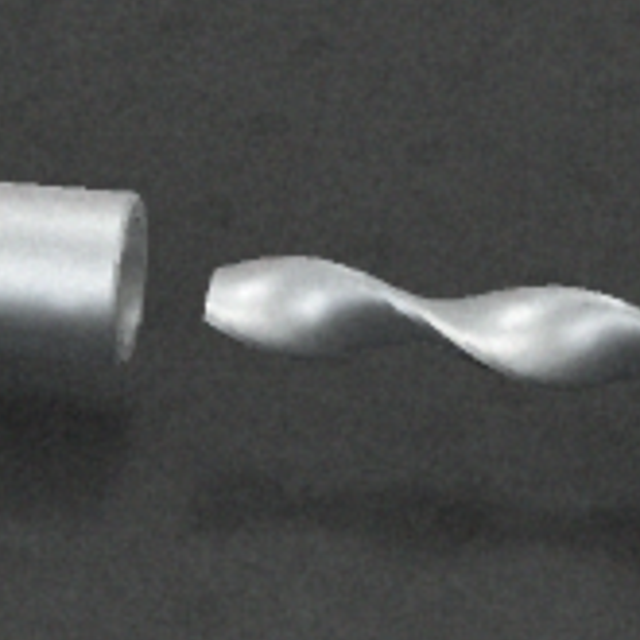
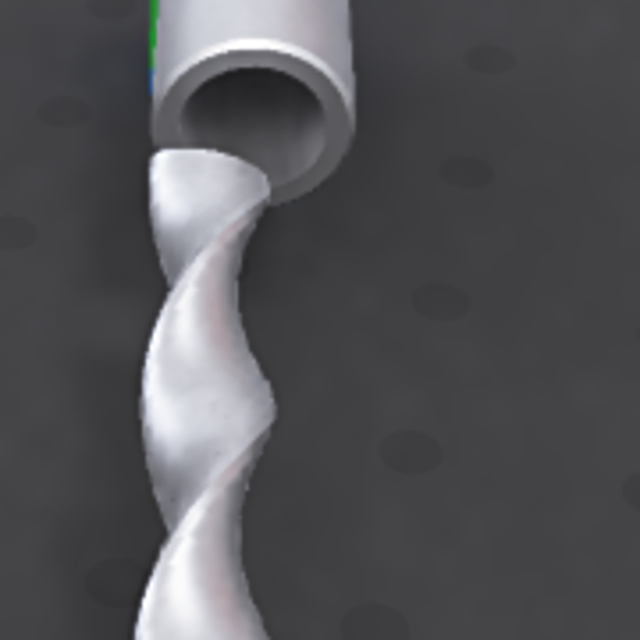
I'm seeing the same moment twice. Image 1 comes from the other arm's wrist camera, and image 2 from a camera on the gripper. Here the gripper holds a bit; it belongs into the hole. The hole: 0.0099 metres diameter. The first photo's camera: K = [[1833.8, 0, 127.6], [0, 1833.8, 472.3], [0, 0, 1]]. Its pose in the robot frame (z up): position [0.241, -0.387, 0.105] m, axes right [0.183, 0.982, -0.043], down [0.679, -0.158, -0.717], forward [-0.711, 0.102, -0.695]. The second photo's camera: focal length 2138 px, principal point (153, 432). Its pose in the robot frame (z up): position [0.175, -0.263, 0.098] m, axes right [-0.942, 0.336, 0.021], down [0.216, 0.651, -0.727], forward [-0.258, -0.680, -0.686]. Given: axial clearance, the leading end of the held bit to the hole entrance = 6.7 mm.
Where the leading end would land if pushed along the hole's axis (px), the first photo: (125, 289)
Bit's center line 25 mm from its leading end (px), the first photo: (542, 336)
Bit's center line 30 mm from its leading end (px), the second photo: (208, 526)
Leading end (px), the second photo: (209, 172)
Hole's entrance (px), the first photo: (132, 280)
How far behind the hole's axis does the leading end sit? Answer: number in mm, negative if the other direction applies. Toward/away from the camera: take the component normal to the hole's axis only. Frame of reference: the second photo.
-1
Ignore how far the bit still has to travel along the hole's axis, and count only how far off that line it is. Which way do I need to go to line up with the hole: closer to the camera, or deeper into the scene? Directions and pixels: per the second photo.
Deeper into the scene.
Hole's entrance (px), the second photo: (252, 129)
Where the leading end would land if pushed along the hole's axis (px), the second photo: (211, 111)
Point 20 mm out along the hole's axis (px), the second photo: (251, 325)
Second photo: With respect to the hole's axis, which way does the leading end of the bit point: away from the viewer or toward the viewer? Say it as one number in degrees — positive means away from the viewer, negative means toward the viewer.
-2.8
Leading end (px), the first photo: (211, 297)
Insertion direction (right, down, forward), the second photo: [0.04, -0.69, 0.73]
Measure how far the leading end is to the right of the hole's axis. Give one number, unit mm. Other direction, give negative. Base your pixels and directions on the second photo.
-3
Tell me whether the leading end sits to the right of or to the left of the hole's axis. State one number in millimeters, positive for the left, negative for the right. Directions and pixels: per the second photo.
3
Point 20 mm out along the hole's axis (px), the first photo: (388, 303)
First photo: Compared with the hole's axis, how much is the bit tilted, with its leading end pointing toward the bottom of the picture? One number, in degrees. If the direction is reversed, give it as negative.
-1.6
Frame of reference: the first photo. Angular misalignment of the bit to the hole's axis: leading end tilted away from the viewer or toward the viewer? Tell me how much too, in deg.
Toward, 2.5°
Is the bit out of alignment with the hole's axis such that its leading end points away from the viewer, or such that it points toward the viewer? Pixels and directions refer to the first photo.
Toward
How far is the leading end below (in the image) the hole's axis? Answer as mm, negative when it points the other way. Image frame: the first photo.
1
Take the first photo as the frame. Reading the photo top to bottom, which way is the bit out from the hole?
Toward the bottom
